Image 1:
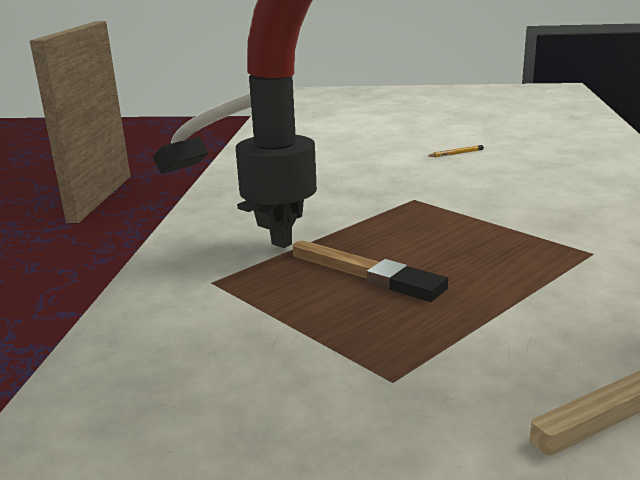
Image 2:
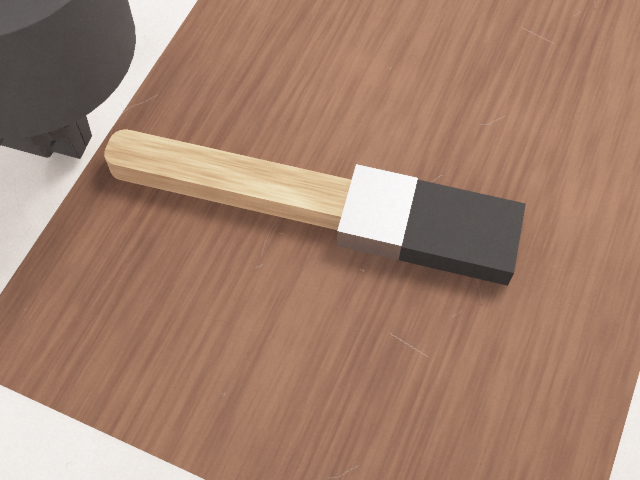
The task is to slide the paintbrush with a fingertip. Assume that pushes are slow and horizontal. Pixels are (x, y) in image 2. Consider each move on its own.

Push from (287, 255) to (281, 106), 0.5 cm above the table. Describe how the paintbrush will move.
It slides, and turns clockwise by about 35° (seen from above).

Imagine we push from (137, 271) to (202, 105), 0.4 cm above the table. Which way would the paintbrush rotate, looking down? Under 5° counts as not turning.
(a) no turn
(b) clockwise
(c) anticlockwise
b

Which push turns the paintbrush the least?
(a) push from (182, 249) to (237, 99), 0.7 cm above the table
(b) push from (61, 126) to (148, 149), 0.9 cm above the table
(b)
